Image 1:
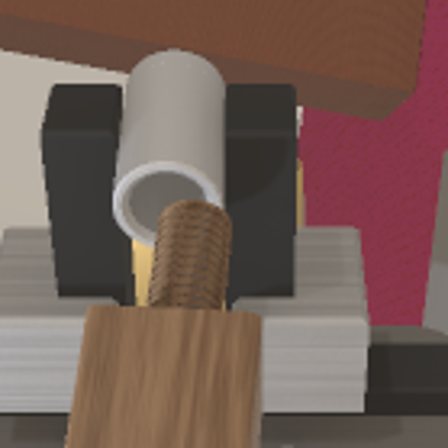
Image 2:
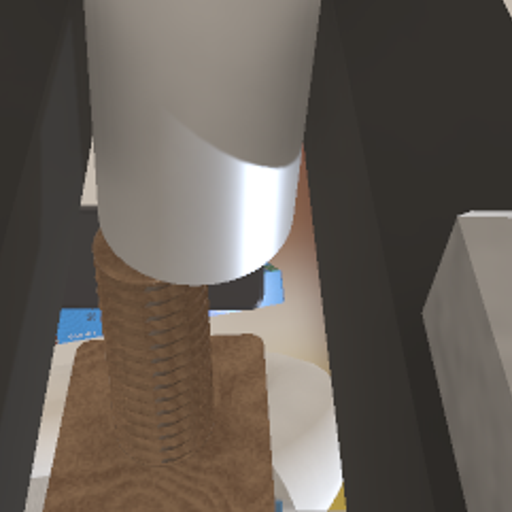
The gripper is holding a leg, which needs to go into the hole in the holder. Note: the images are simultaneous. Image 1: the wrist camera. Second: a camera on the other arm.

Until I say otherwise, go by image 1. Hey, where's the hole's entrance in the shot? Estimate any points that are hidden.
[168, 208]
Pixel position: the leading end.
[195, 223]
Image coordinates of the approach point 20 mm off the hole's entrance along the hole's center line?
[161, 307]
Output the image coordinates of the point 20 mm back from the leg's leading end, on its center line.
[180, 343]
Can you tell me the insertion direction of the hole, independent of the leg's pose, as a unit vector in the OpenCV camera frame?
[0.00, -0.72, 0.69]
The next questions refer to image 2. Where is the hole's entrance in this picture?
[196, 207]
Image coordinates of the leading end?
[148, 237]
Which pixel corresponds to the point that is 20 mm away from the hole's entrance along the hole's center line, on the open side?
[191, 360]
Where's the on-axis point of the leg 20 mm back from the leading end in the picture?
[163, 400]
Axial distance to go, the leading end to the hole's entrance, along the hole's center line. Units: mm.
7 mm
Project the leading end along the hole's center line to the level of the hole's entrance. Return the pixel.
[148, 180]
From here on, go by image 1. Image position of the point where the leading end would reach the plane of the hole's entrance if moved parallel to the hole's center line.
[196, 192]
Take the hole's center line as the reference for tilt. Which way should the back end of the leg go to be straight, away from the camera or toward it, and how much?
Toward the camera, 8 degrees.
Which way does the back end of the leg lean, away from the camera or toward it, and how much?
Away from the camera, 8 degrees.
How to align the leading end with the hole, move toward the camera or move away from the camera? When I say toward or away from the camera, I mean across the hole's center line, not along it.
away
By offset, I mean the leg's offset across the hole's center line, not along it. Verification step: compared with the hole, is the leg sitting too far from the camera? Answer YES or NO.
NO
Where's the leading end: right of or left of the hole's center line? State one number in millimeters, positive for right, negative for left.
4
